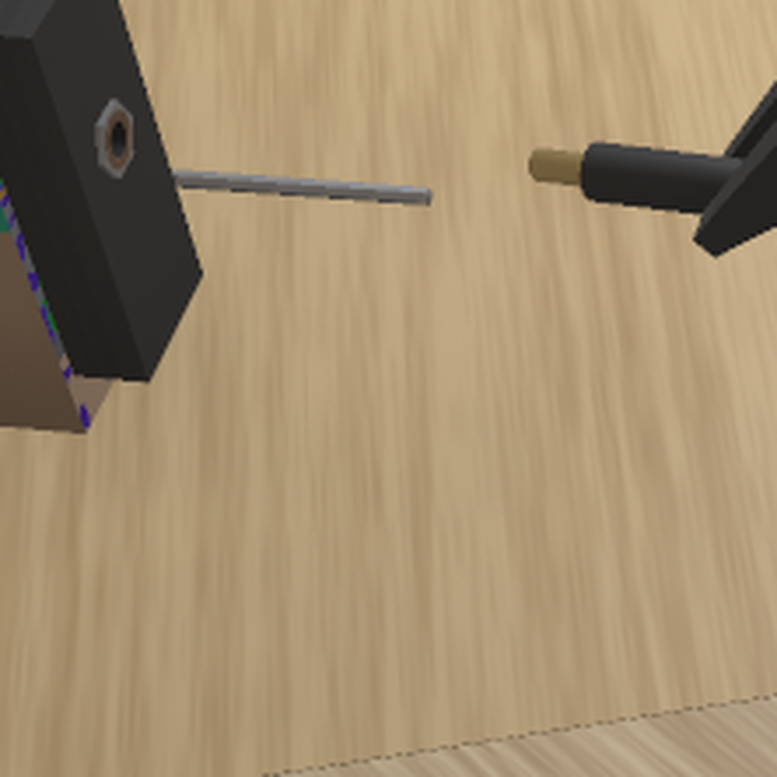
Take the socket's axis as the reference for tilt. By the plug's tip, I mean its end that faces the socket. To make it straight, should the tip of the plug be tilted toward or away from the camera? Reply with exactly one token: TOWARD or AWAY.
TOWARD

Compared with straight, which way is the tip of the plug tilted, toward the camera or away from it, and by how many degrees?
Away from the camera, 12°

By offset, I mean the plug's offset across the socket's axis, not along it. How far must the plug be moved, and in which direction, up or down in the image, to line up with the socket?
1.7 mm down

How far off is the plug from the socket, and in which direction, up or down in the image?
1.7 mm up

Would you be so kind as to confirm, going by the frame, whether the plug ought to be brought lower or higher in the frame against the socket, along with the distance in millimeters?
Lower, 1.7 mm

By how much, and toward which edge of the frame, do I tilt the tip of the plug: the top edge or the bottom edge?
2° toward the bottom edge
